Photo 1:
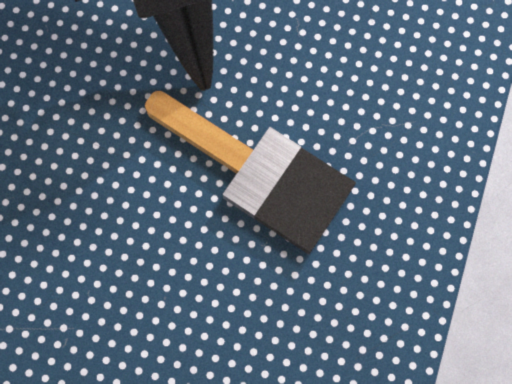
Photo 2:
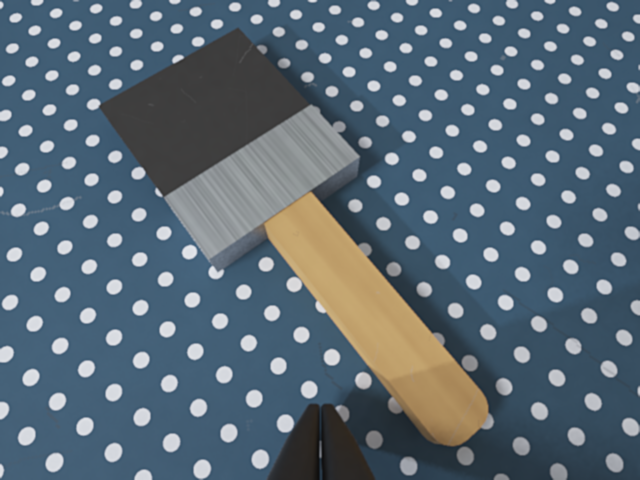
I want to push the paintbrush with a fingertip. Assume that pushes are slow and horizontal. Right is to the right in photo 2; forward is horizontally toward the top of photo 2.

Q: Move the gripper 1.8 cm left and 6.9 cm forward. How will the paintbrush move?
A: It slides along with almost no turn.

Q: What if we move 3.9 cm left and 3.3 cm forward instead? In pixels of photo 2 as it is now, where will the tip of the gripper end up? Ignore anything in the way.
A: (190, 302)

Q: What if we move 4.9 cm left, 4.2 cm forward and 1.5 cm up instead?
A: (144, 257)
